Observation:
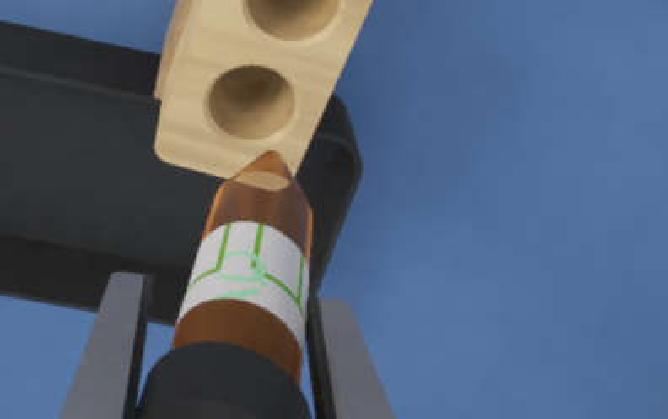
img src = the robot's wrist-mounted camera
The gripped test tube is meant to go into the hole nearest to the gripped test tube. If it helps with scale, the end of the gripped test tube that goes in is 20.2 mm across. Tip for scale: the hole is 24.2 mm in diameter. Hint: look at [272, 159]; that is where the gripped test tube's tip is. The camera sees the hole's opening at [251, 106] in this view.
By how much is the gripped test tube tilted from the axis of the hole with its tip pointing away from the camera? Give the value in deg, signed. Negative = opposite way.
+5
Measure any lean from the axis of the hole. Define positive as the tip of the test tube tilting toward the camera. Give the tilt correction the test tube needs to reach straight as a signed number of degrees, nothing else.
5
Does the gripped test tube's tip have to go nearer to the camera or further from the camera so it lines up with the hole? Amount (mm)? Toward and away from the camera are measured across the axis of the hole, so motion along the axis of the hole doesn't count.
further, 5.3 mm
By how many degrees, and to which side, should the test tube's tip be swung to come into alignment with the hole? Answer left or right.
10 degrees, left
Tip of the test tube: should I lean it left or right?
Left.
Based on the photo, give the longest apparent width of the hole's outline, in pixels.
88 px
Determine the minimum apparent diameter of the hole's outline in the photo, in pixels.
74 px
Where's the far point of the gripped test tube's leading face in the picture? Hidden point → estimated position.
[272, 169]
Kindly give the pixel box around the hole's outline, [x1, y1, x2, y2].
[208, 68, 295, 142]
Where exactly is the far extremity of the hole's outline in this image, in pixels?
[254, 142]
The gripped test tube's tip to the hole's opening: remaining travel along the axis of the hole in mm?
27.8 mm
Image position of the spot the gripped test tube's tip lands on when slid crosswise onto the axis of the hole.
[255, 179]
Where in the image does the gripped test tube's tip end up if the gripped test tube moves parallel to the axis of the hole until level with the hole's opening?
[266, 89]
